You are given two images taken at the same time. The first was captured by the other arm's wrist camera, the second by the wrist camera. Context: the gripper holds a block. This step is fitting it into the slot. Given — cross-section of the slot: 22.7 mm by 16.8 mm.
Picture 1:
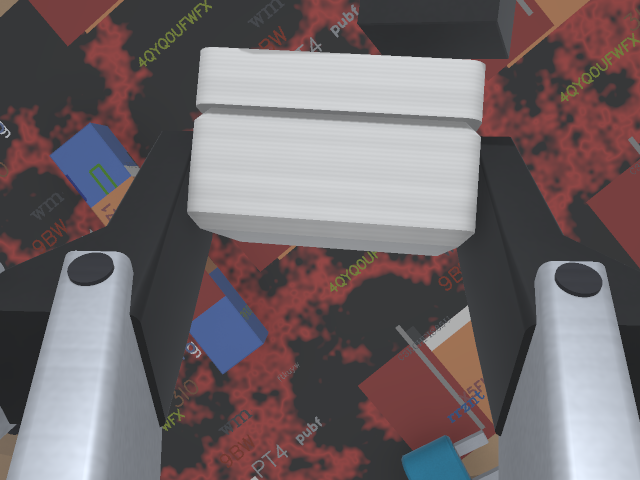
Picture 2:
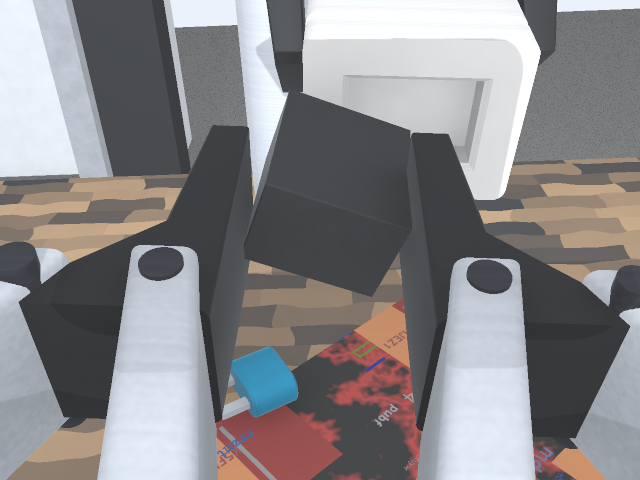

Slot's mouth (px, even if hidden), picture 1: (344, 89)
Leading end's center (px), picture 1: (434, 42)
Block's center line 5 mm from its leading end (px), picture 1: (439, 10)
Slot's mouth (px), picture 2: (411, 125)
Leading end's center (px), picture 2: (336, 144)
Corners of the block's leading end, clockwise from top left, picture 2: (290, 87), (410, 129), (377, 195), (265, 158)
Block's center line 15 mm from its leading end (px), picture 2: (328, 200)
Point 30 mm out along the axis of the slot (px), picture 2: (427, 241)
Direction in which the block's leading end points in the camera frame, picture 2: [0.09, -0.67, 0.74]
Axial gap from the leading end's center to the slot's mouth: 8 mm
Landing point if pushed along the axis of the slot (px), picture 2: (336, 119)
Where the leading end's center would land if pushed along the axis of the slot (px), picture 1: (431, 92)
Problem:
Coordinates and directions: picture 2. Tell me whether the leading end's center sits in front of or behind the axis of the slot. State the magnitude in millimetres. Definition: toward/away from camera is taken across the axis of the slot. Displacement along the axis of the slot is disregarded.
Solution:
2 mm in front
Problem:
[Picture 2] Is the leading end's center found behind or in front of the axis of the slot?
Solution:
In front
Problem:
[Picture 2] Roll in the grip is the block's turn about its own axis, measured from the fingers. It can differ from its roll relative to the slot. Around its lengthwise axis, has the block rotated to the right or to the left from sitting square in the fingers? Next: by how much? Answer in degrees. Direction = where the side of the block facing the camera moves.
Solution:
17° right
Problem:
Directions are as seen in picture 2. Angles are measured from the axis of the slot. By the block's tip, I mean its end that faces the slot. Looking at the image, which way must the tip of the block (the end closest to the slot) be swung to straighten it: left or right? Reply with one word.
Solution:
left
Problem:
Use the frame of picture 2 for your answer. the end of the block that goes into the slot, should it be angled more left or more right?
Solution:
left
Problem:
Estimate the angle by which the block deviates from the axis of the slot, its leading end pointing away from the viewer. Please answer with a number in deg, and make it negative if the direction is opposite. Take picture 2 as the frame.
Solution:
1
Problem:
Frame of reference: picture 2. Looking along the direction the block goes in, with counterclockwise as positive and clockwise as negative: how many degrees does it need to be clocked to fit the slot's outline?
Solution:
18°
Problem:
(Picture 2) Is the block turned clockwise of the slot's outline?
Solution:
Yes.
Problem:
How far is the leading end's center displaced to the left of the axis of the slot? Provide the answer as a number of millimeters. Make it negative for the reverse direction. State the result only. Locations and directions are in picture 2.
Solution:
13
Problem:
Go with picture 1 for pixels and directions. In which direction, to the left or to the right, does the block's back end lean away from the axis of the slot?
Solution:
Right
